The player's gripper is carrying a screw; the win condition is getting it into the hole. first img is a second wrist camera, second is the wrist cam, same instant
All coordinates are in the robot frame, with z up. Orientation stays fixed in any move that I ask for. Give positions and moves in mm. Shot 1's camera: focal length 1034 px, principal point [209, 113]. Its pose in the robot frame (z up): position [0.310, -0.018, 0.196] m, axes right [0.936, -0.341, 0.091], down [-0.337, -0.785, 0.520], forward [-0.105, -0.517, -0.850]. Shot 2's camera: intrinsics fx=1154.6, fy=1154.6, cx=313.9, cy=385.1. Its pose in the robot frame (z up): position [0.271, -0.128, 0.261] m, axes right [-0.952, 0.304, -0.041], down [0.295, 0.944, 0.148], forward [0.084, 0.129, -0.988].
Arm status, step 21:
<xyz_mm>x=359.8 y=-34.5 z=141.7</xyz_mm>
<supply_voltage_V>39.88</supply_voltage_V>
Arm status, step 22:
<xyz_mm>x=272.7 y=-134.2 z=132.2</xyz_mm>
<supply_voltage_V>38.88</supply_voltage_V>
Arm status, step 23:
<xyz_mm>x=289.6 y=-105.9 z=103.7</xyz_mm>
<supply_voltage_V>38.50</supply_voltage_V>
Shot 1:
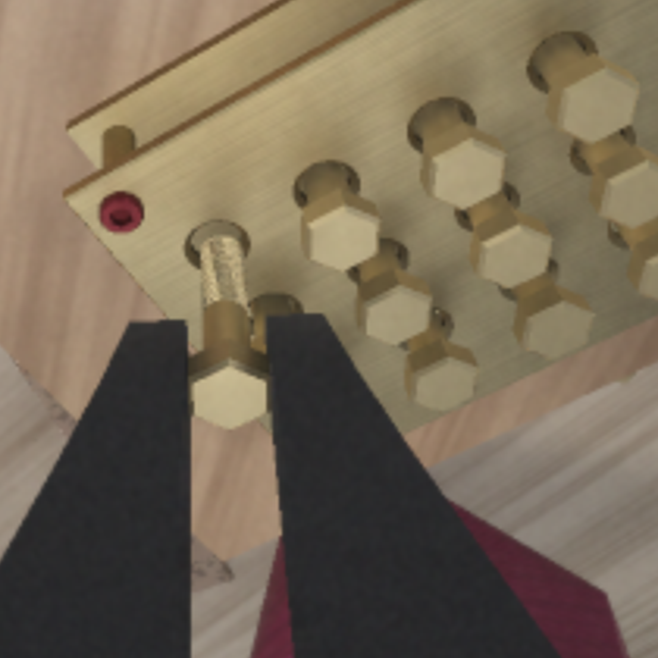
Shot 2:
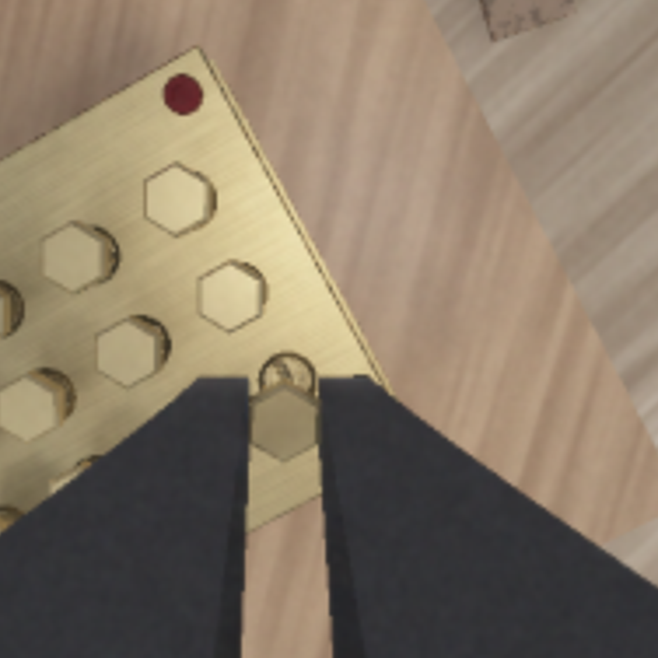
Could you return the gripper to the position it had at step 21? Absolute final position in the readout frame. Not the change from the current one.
x=359.8 y=-34.5 z=141.7
